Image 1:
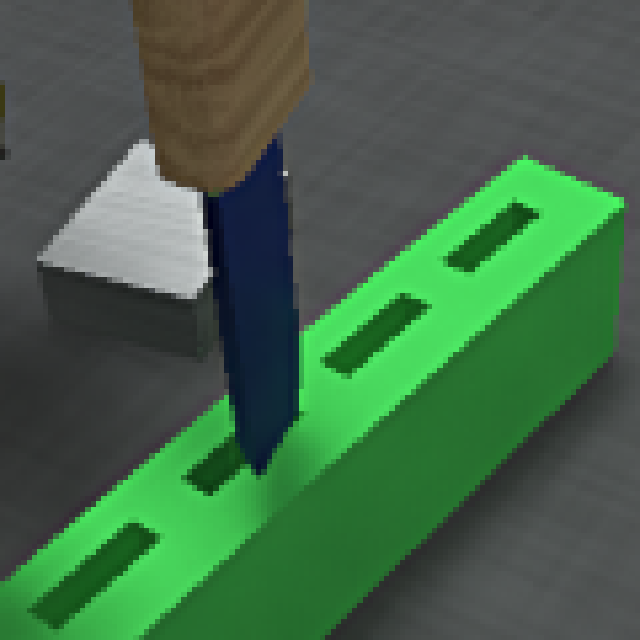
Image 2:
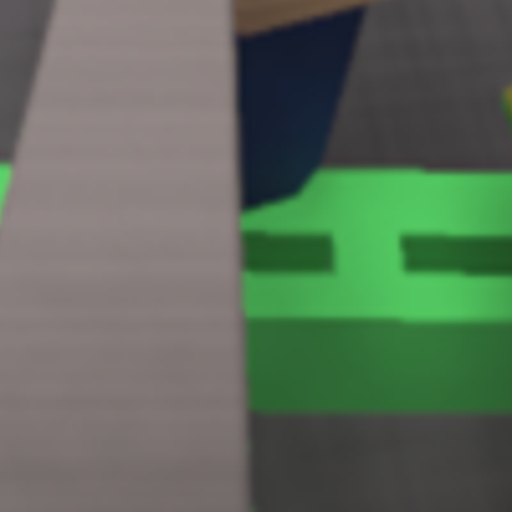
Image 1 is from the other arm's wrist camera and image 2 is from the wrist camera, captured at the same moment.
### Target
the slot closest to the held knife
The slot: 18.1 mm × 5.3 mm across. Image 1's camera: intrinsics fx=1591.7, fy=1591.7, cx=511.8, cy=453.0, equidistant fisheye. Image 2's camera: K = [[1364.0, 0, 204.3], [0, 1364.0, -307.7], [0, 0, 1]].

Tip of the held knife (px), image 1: (275, 443)
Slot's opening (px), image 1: (243, 445)
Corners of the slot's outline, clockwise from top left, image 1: (179, 478), (275, 397), (305, 414), (210, 497)
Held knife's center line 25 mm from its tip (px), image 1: (256, 293)
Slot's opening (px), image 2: (263, 251)
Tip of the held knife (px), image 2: (254, 205)
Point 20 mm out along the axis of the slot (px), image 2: (281, 174)
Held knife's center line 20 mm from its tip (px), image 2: (274, 122)
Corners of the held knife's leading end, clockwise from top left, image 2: (210, 214), (294, 189), (298, 197), (213, 222)
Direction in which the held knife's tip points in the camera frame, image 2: [-0.09, 0.74, 0.67]
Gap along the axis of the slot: 2 mm
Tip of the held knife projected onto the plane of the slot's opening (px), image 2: (252, 214)
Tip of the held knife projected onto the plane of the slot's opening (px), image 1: (277, 457)
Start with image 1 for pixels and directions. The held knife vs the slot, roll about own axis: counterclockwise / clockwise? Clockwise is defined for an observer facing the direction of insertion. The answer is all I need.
Counterclockwise
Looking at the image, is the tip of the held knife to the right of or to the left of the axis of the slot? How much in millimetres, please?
4 mm right
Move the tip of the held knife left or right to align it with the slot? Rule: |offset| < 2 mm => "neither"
Left
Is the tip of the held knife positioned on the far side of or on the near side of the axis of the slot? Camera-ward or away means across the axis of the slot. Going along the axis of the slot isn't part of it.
Near side
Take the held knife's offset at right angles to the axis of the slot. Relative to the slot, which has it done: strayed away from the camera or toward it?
toward
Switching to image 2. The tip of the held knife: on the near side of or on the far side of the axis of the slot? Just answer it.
Far side
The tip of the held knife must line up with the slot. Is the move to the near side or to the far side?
Near side
